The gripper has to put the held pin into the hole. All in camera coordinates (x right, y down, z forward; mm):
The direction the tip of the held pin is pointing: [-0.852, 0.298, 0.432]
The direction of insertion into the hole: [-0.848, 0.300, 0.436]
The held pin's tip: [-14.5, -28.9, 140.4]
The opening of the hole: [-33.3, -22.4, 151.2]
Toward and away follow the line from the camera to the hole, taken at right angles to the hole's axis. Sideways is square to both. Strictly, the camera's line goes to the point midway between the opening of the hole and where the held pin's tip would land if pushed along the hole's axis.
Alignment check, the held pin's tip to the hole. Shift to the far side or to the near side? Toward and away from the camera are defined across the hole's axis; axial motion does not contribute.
far side
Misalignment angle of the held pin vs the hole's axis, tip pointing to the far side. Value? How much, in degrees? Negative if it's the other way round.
0
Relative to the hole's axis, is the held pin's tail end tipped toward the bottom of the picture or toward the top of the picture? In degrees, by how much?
0°
